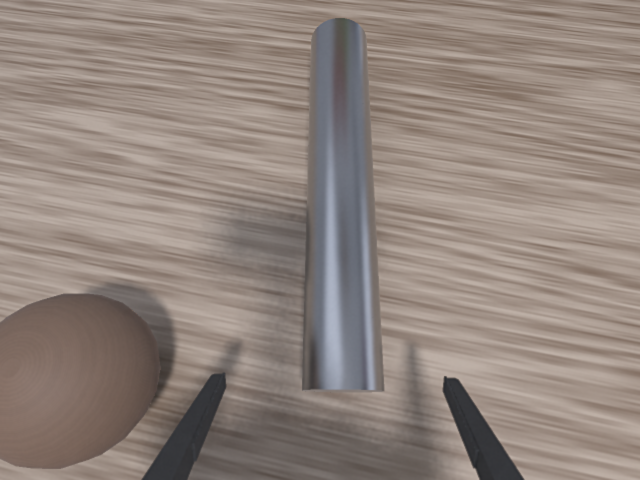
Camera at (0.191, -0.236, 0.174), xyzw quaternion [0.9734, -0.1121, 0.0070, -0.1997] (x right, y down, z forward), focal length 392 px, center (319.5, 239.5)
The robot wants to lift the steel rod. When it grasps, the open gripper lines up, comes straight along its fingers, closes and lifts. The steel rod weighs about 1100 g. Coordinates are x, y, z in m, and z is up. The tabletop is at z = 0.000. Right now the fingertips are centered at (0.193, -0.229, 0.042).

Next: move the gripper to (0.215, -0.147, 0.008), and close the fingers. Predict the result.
It's held firmly, and lifts cleanly.

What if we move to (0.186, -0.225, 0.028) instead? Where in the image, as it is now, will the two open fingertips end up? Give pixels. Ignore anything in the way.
(216, 373) and (410, 376)

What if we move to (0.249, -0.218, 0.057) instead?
(392, 294) and (624, 296)

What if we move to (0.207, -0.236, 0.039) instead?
(274, 390) and (490, 394)
